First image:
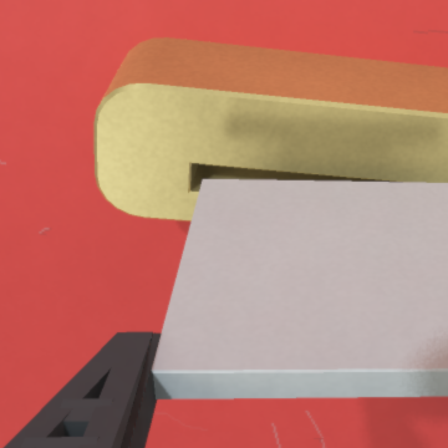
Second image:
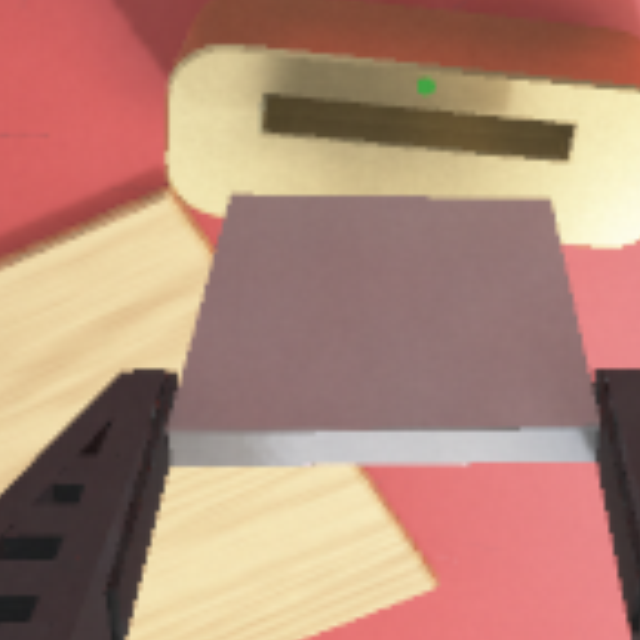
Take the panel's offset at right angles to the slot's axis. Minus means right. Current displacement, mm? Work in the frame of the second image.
2.9 mm

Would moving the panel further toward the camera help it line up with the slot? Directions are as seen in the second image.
Yes

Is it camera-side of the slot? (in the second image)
No.

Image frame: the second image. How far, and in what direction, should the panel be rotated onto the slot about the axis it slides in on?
5 degrees clockwise
